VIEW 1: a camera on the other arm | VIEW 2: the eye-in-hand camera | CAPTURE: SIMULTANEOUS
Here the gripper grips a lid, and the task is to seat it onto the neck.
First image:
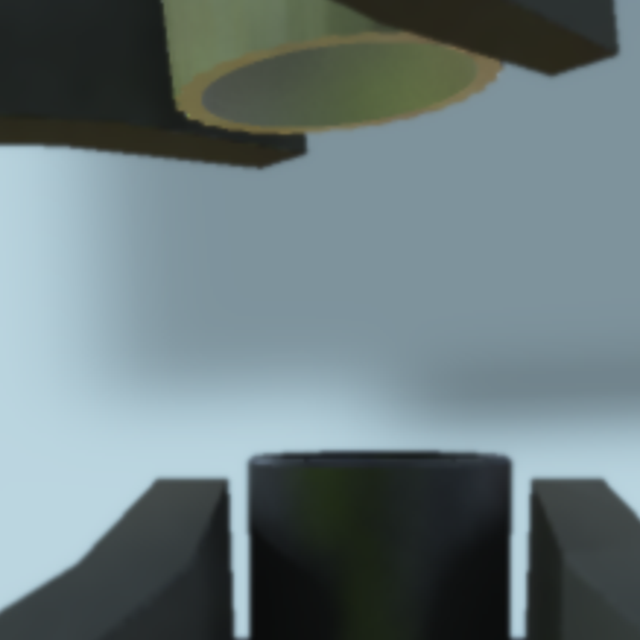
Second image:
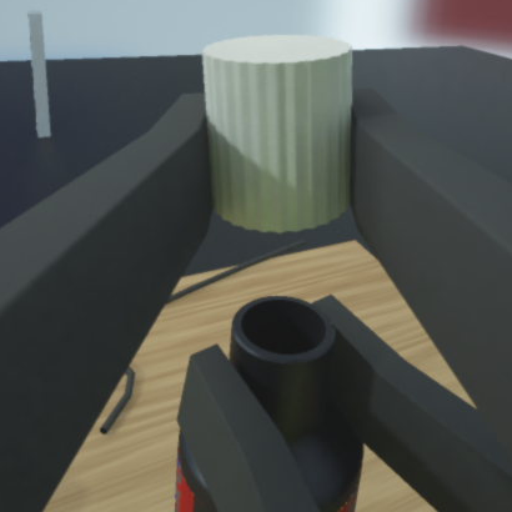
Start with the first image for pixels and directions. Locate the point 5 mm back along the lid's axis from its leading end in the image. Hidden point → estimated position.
(332, 25)

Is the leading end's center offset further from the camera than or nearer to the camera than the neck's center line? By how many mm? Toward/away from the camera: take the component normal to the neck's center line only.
1.1 mm further

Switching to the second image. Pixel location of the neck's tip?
(283, 325)

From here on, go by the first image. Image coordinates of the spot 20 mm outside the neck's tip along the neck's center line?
(379, 207)

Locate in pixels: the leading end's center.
(340, 89)

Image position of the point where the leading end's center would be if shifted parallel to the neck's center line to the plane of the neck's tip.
(341, 454)

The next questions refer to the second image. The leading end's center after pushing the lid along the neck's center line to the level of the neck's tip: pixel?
(268, 327)

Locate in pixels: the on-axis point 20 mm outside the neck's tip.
(292, 239)

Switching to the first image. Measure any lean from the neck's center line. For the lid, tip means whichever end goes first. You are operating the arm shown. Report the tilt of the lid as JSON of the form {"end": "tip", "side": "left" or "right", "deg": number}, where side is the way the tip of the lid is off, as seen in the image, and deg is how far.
{"end": "tip", "side": "right", "deg": 6}

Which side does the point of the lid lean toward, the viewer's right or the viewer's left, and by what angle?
The viewer's right, 6°

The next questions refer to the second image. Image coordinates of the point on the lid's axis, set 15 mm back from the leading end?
(279, 124)

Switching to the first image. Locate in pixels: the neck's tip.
(379, 455)

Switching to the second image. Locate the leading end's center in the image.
(281, 197)

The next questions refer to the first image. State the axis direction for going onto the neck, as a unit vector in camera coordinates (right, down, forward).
[0.00, 0.99, 0.12]

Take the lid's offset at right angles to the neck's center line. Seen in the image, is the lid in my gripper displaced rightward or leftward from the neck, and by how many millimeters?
Leftward, 3.2 mm

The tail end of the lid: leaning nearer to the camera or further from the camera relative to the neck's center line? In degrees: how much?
3° further
